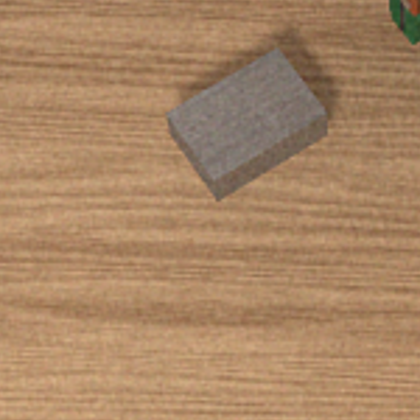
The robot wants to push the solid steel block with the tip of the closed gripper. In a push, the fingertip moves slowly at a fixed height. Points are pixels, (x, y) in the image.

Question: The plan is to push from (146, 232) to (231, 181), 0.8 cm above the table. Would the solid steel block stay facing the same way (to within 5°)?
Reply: No.
